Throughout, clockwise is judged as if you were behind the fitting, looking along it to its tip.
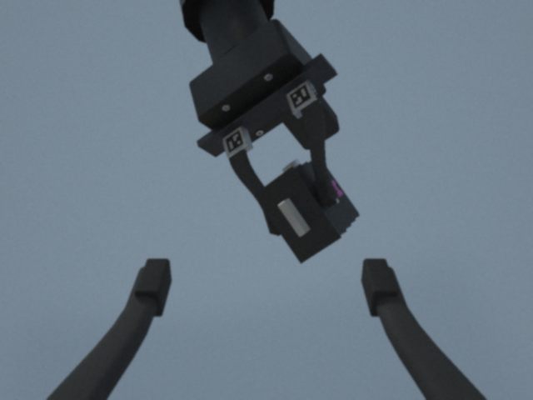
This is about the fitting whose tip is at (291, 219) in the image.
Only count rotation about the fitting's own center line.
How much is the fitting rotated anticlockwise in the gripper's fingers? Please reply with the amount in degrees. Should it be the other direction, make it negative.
-4
